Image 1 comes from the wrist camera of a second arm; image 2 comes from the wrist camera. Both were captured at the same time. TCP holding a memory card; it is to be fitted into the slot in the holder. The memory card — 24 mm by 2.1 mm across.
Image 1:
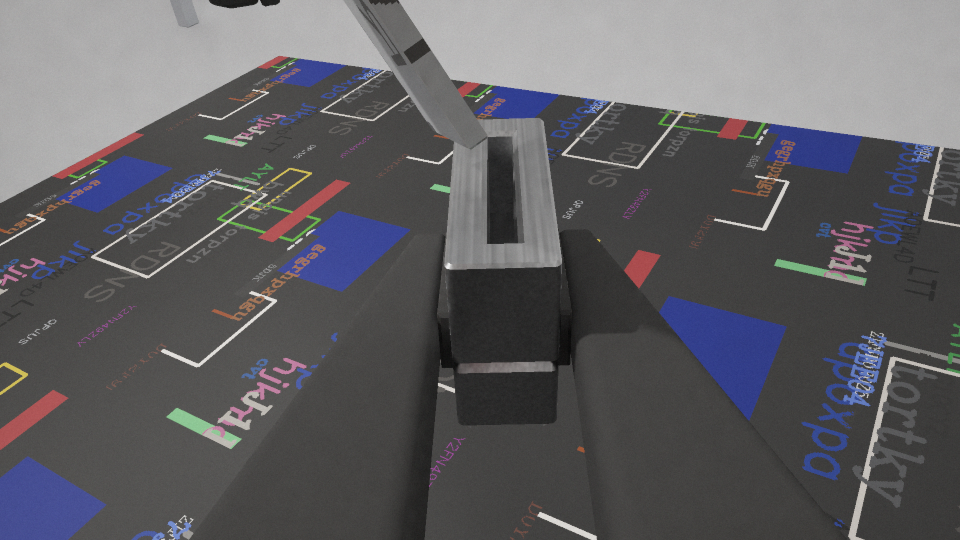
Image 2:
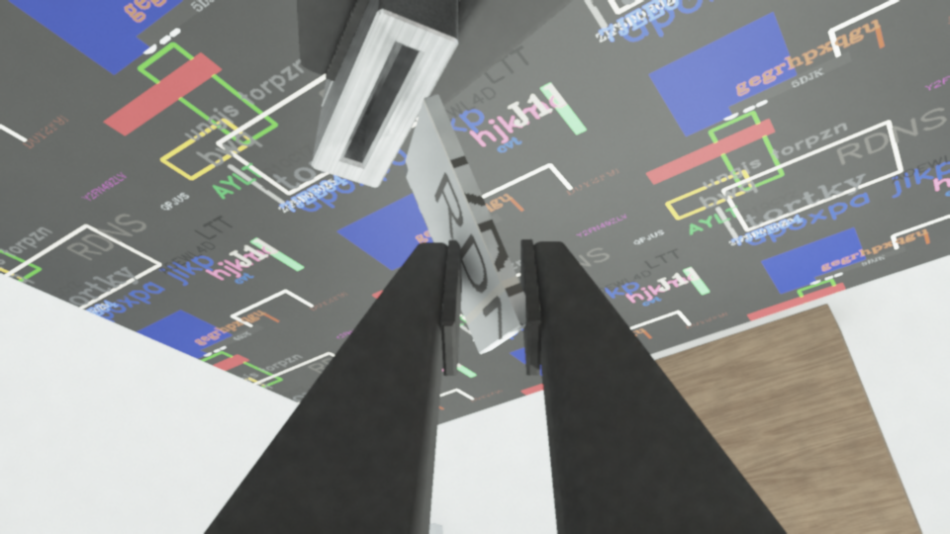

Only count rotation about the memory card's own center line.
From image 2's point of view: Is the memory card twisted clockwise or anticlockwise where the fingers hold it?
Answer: clockwise

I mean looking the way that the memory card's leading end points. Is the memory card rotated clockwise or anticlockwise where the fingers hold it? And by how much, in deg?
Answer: 14° clockwise

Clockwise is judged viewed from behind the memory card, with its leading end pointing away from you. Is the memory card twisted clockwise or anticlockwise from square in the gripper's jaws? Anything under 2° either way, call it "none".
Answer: clockwise

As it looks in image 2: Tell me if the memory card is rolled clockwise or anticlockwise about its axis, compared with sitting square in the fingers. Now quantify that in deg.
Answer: 14° clockwise
